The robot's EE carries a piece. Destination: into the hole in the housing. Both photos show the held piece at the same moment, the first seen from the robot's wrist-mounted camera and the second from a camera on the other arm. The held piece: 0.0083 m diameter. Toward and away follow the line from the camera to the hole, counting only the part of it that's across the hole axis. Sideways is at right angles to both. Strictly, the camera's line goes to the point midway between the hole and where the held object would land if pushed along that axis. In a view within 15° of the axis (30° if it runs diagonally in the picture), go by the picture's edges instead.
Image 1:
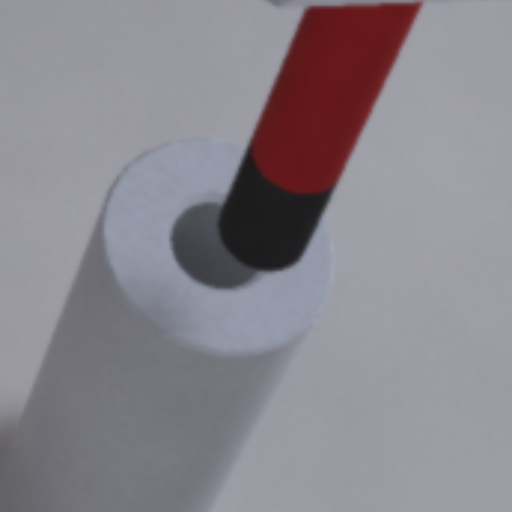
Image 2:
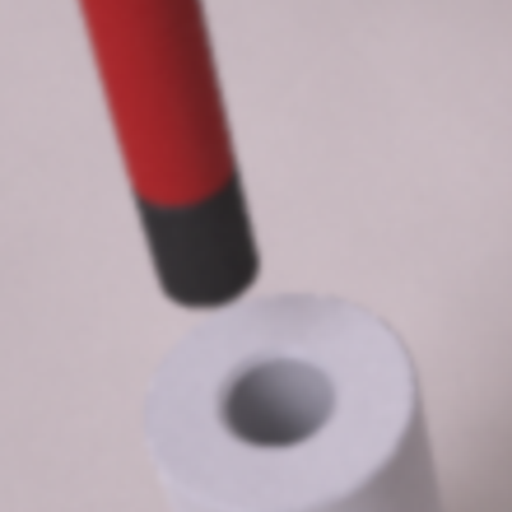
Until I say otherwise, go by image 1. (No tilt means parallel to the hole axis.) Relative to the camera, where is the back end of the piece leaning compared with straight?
Away from the camera
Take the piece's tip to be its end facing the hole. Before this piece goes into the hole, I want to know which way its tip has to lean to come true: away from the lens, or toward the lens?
Away from the lens
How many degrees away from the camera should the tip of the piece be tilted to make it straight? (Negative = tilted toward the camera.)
2°
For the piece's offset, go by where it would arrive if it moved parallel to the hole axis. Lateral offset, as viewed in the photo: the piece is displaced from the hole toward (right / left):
Right
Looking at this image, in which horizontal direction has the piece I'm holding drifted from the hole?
To the right.
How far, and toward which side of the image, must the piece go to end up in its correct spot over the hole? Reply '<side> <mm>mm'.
left 3.2mm
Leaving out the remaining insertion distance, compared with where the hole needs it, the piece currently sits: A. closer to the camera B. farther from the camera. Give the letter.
A
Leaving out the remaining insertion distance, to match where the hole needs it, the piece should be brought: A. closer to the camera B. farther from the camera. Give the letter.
B
